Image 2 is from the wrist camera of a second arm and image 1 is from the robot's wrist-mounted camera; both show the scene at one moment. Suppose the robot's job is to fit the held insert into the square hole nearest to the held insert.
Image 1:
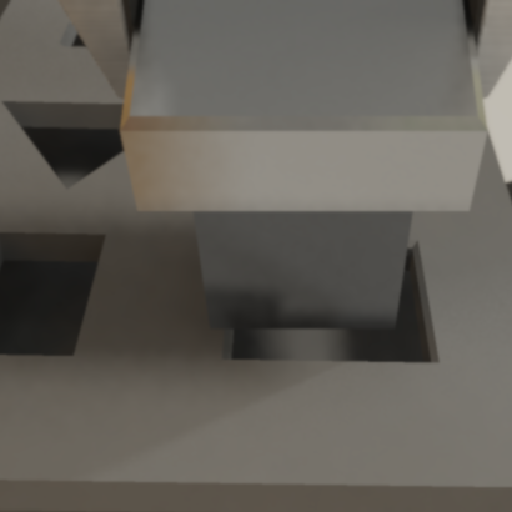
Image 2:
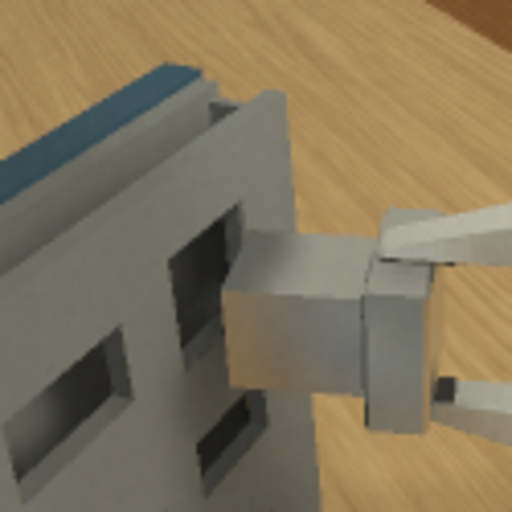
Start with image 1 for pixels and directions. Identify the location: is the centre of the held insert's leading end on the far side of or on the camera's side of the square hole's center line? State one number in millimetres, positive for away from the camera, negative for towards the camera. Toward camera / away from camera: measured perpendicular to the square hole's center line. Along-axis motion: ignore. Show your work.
Image 1: tip at (302, 254), square hole at (327, 294)
Image 2: tip at (240, 307), square hole at (214, 284)
Let g be the gap along the axis, d the offset away from image 1's camera, and s the offset to the right in image 1
s ≈ -4.1 mm
In image 1 it looks 5.7 mm out along the axis: 0.79 g + 0.61 d + 0.01 s = 5.7
In image 2 it looks 7.0 mm out along the axis: 0.86 g - 0.42 d - 0.3 s = 7.0
Solving: g = 6.9 mm, d = 0.4 mm
So: 0.4

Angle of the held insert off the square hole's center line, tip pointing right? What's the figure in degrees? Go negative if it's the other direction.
1

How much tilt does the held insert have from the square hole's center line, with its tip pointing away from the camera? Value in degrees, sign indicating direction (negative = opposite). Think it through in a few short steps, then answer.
If it were straight, the held insert would be seen about 55° from end-on
It's seen about 37° from end-on
Its back end leans 55 - 37 = 18° towards the camera, so its tip points away from the camera
So: 18
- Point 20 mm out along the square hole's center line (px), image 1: (334, 180)
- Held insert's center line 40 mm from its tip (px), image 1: (303, 42)
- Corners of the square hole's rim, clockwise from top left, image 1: (237, 239), (412, 243), (432, 358), (228, 355)
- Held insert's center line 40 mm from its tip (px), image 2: (412, 318)
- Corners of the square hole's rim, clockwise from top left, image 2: (170, 261), (241, 202), (252, 304), (186, 368)
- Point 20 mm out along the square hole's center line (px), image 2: (289, 302)
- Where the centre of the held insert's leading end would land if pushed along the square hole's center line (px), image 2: (215, 300)
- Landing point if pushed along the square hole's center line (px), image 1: (300, 291)

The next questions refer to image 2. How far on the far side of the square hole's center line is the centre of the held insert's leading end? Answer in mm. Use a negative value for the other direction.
2.0
